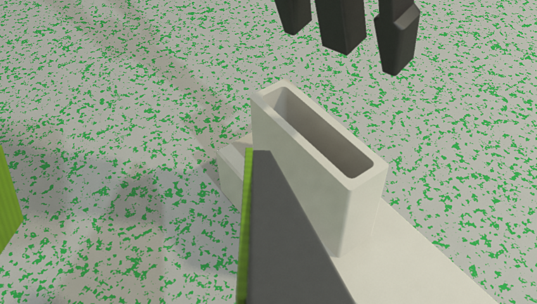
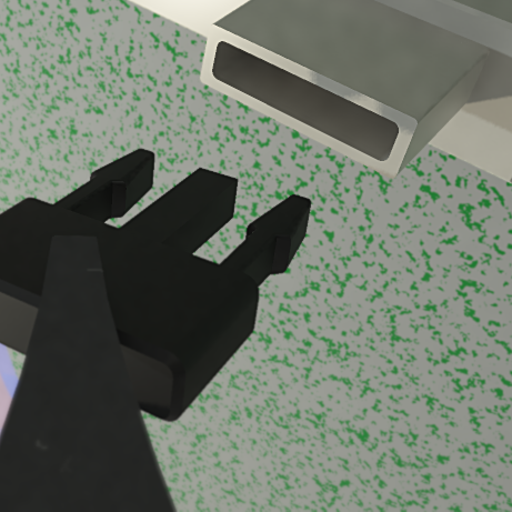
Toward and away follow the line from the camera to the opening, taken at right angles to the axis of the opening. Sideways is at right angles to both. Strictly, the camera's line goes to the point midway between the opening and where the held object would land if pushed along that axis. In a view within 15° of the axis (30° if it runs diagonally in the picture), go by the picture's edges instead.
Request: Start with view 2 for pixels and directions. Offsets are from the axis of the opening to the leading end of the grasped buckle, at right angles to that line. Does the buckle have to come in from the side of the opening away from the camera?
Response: Yes

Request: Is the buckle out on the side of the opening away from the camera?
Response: Yes

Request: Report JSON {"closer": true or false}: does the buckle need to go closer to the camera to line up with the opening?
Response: {"closer": true}

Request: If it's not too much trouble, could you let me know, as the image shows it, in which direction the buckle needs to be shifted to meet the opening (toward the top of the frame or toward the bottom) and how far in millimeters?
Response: Toward the top of the frame, 3.1 mm

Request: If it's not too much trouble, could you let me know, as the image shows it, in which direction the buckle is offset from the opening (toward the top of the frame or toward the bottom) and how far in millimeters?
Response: Toward the bottom of the frame, 3.1 mm

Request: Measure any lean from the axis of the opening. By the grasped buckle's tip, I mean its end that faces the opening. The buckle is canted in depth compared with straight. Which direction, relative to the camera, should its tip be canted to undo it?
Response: Toward the camera

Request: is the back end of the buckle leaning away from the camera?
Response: no

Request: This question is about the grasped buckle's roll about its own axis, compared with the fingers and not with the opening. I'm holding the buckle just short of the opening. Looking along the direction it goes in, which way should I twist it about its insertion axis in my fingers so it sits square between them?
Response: Clockwise

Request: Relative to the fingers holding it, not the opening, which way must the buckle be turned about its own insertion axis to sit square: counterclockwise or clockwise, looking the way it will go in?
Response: Clockwise

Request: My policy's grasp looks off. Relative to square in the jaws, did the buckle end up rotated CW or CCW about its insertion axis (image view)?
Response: CCW

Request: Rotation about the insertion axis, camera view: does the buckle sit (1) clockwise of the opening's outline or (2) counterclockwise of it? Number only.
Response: 2

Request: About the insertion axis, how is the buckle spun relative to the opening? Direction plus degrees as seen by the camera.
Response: CCW 10°

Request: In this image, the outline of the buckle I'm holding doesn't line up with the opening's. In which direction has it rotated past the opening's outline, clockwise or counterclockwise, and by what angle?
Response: Counterclockwise, 10°.
